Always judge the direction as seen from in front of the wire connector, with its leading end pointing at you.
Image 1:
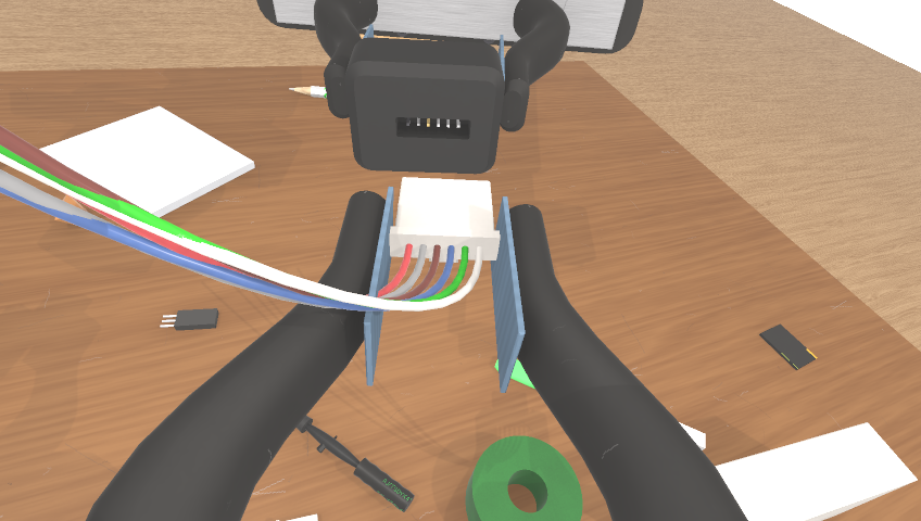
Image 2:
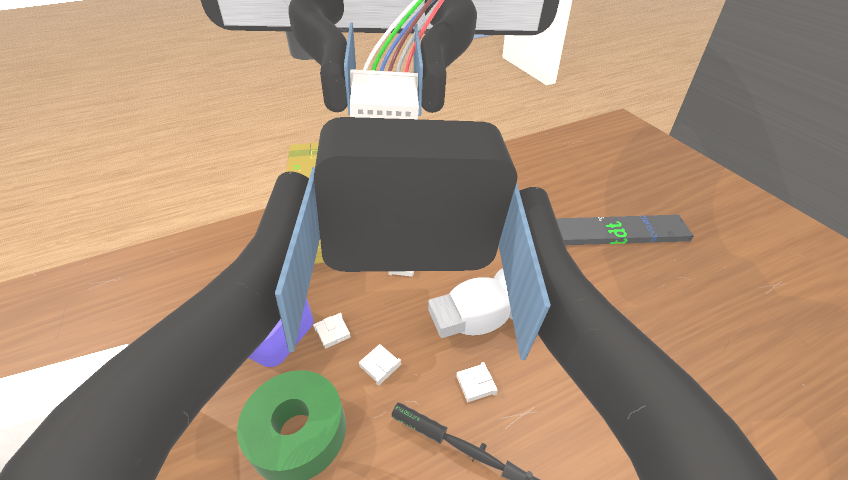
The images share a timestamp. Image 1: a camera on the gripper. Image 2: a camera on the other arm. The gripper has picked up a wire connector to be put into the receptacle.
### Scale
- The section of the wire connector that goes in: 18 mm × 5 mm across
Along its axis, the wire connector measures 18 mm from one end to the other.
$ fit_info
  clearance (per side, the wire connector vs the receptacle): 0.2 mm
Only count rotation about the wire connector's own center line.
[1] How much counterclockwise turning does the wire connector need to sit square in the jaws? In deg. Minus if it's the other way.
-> 3
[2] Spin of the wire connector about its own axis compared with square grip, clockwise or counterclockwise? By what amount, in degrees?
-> Clockwise, 3 deg
